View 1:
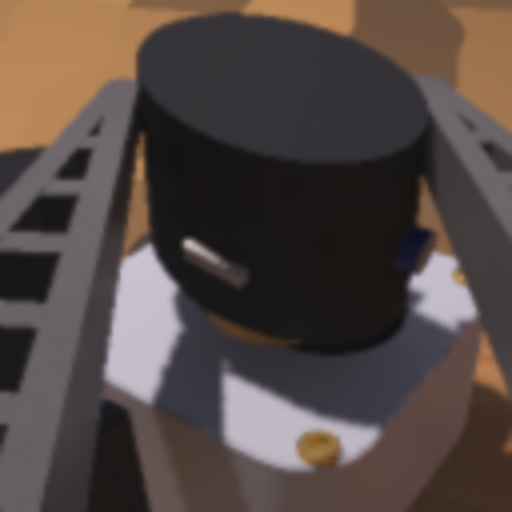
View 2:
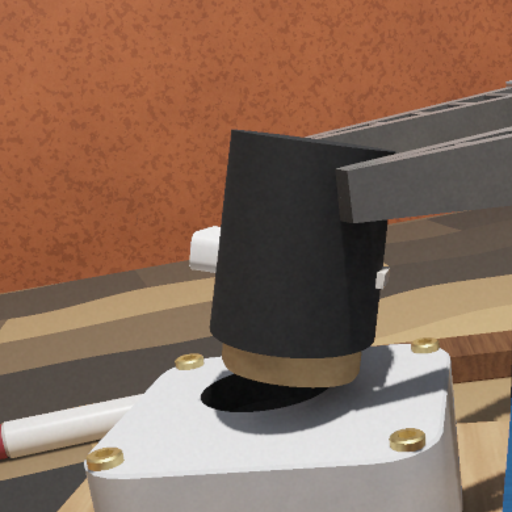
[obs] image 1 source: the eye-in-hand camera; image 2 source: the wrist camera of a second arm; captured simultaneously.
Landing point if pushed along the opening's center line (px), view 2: (294, 396)
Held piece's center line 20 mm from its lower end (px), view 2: (302, 266)
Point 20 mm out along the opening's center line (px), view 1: (336, 208)
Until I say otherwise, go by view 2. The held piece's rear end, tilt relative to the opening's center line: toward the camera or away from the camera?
Away
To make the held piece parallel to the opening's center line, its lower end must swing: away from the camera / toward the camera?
Away
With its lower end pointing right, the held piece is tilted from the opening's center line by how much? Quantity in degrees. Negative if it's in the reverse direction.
-14
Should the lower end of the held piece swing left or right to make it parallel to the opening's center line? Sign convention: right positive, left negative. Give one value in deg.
14
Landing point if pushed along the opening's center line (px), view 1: (274, 313)
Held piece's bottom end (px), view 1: (275, 287)
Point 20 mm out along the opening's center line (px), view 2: (252, 290)
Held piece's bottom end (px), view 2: (290, 369)
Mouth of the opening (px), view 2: (267, 386)
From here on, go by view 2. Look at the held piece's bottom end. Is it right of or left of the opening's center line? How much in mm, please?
5.0 mm right
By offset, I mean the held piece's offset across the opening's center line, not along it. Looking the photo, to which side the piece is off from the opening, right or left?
Right
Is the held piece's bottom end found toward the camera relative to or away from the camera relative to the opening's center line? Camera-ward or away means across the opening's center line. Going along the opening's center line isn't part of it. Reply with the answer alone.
Toward
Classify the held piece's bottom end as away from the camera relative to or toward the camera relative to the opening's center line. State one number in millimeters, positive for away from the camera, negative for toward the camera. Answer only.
-8.1
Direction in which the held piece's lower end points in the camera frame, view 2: [-0.14, 0.97, 0.20]
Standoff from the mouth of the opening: 5.7 mm
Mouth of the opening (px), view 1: (329, 307)
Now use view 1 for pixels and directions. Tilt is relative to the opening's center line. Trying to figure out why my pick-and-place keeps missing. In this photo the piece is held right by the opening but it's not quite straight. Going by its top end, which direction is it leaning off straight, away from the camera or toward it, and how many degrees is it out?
Toward the camera, 14°
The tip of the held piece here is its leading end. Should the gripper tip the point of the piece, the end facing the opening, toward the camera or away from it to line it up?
Toward the camera
